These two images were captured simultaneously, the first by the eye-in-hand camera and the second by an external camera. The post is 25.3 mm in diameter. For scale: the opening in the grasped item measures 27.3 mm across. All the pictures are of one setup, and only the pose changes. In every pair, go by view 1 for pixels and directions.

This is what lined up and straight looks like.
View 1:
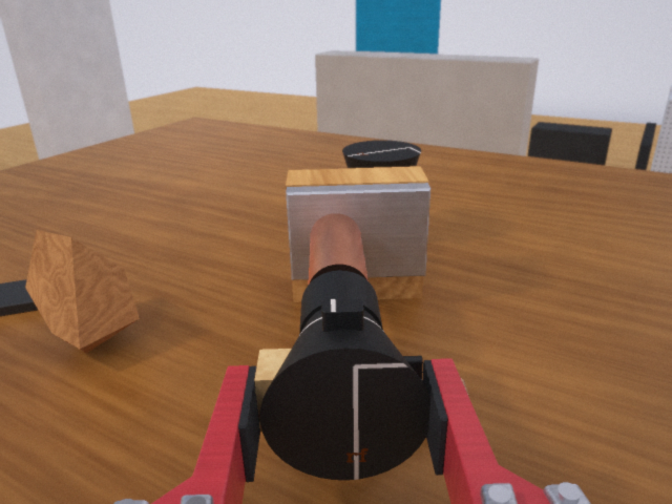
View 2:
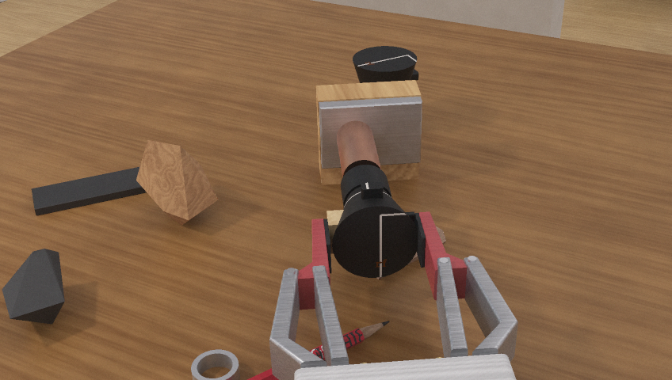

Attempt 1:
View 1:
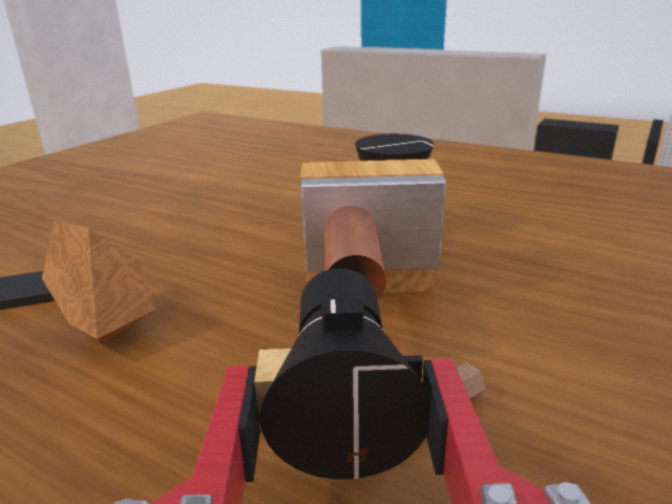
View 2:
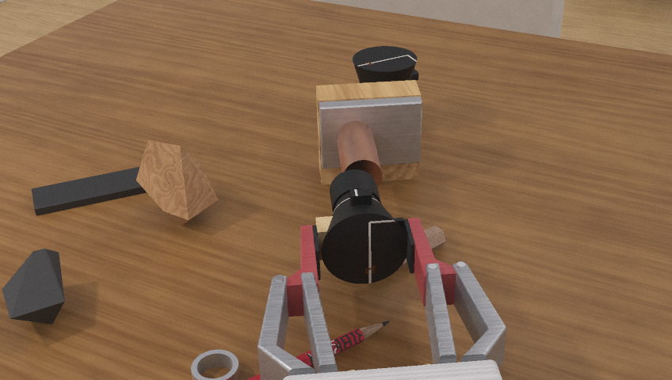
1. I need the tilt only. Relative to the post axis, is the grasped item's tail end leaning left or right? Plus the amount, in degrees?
1° right
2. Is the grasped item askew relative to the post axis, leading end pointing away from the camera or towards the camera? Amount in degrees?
1° towards
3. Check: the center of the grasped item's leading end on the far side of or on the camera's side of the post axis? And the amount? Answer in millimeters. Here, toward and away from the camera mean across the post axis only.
1 mm to the far side

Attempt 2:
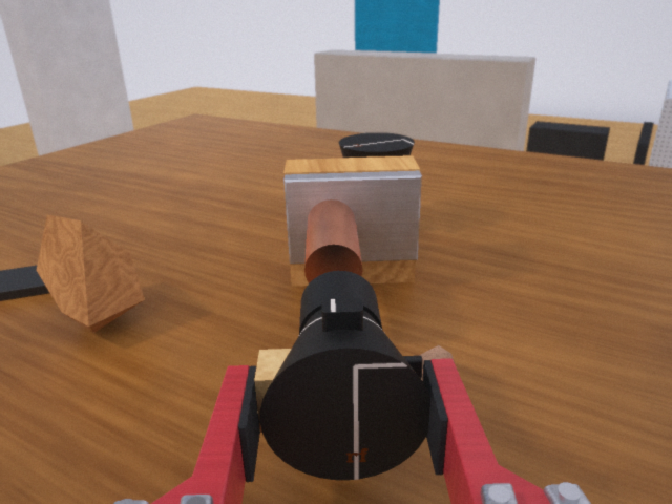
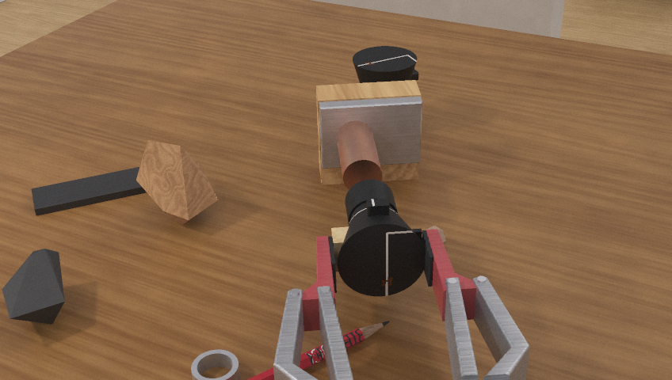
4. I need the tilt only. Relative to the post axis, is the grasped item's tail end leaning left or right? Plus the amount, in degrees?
0°
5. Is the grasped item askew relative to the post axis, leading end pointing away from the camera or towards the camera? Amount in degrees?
0°
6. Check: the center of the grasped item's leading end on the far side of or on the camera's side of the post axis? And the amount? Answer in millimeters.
2 mm to the far side

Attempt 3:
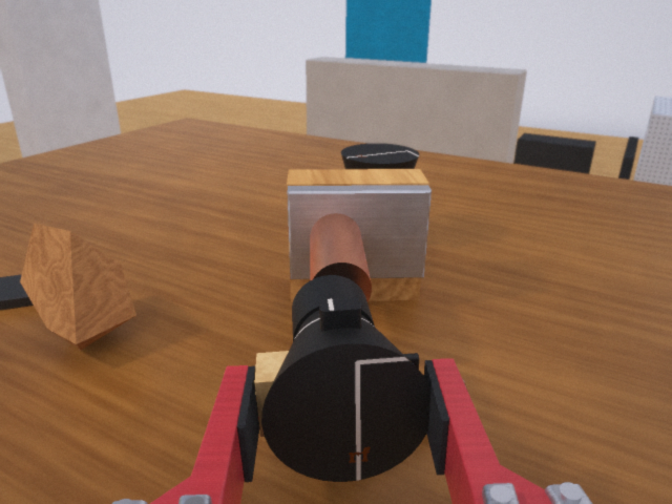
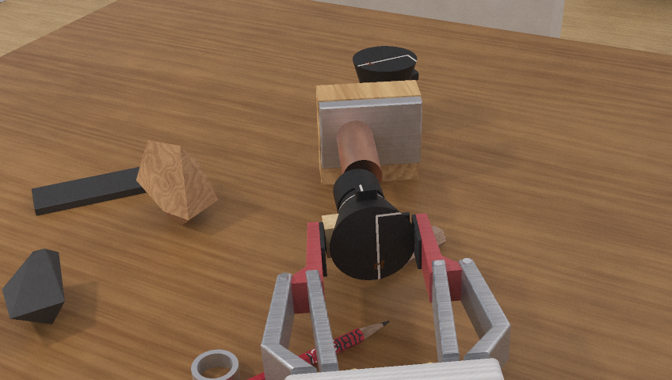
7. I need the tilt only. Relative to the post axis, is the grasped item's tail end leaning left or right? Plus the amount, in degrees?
3° right
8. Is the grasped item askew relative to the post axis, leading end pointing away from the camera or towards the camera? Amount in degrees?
2° away
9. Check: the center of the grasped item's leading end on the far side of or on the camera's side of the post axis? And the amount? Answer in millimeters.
3 mm to the far side
